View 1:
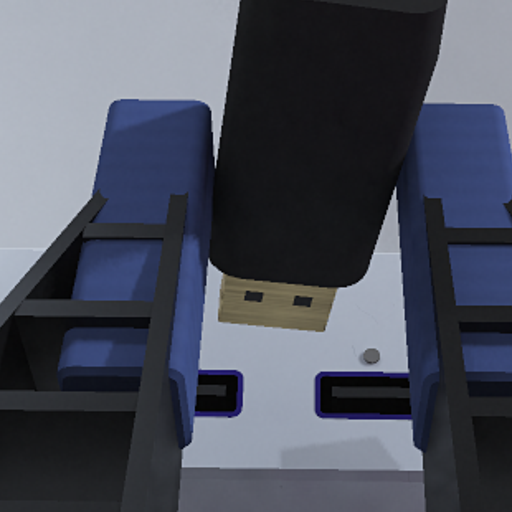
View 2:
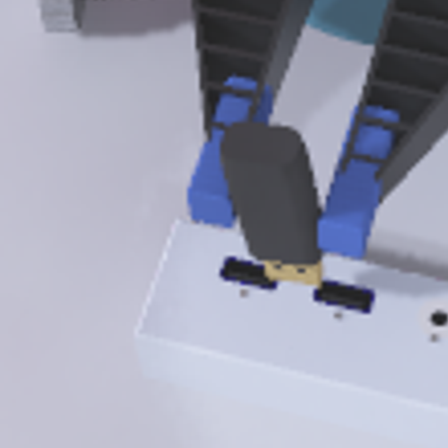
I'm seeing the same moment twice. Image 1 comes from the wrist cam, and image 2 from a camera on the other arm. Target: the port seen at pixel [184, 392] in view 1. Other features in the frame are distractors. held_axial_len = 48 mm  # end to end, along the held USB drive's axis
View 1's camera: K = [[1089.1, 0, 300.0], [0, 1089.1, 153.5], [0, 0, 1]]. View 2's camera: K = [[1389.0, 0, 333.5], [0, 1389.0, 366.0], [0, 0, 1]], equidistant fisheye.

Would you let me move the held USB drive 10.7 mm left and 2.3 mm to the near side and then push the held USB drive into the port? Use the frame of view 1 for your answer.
Not yet. Swing the held USB drive's top 8° left, pivoting on its tip. Then make that move, and push it straight in.
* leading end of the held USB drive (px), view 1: (271, 311)
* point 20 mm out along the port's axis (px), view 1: (170, 290)
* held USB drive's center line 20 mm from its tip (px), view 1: (298, 196)
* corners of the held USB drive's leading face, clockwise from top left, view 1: (219, 289), (324, 300), (324, 333), (217, 323)
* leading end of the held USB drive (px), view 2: (296, 274)
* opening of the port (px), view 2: (344, 295)
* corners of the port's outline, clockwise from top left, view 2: (320, 280), (373, 292), (368, 311), (314, 298)
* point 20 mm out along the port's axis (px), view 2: (346, 252)
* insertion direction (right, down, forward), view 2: [-0.02, 0.42, 0.91]
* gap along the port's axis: 11.6 mm
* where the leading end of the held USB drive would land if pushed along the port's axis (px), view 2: (296, 298)
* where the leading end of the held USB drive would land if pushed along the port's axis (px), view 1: (272, 368)
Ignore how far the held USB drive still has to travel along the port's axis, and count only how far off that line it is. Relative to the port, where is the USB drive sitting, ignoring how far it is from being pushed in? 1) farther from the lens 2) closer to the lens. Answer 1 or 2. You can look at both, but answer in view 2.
2
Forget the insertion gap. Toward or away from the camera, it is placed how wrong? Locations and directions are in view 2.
Too much toward the camera
